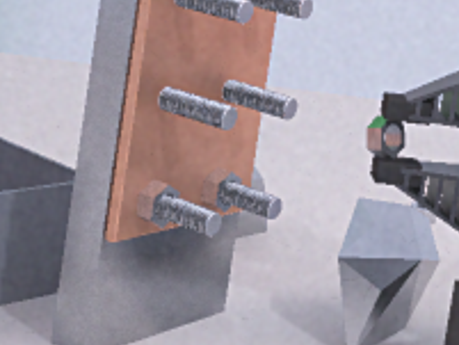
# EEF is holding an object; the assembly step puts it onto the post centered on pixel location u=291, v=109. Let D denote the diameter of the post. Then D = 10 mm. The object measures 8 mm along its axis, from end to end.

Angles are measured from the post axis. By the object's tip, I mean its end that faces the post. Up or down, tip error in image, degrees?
Down 12.5°
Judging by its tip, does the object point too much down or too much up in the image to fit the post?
down
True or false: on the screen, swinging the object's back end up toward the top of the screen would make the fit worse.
True
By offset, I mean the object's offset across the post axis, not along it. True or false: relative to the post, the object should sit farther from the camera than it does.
False
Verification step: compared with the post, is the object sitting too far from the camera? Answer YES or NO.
YES
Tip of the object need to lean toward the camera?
Yes
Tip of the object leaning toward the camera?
No
